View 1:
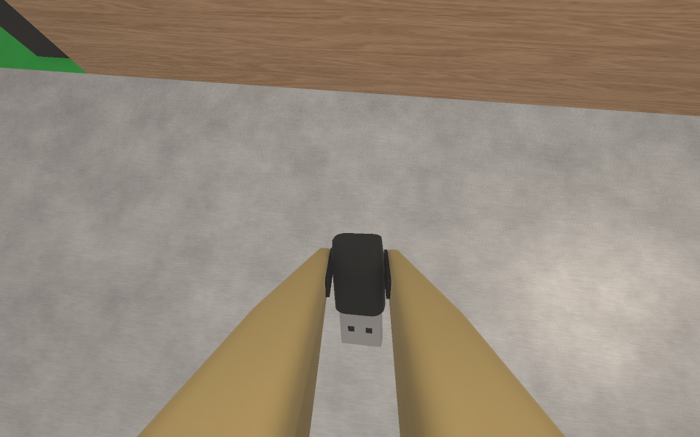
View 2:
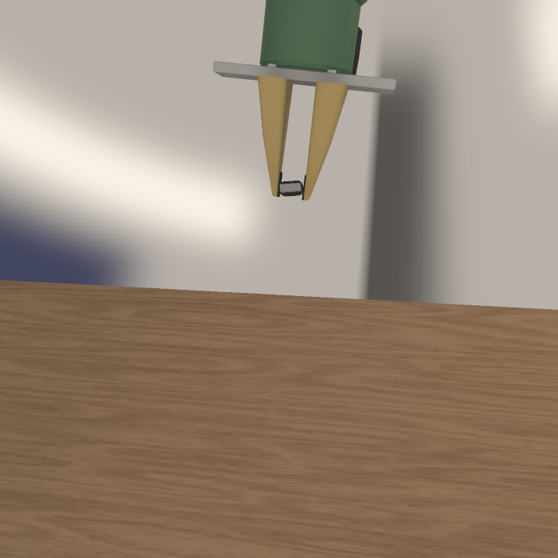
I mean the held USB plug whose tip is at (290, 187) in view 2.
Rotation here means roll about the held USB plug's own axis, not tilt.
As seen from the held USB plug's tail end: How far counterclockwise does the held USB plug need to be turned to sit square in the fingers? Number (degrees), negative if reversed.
11
